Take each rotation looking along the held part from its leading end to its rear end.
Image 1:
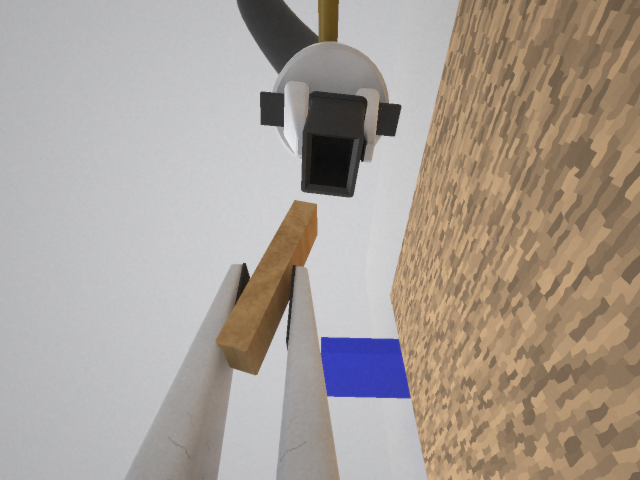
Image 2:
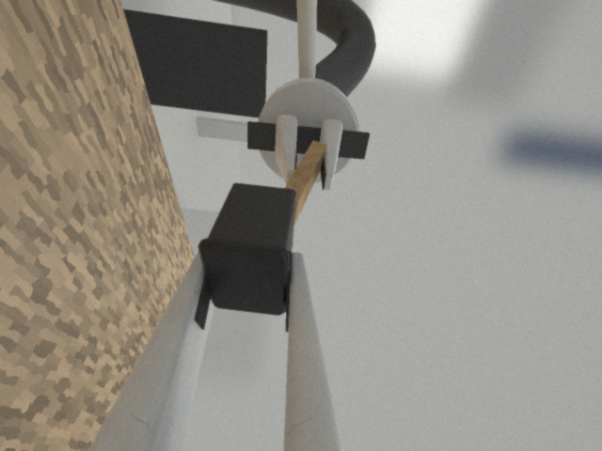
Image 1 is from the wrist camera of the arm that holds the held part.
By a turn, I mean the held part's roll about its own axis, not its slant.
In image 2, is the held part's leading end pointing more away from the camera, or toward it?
Toward

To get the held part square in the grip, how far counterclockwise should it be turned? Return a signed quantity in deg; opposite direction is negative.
3

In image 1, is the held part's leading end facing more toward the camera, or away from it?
Away
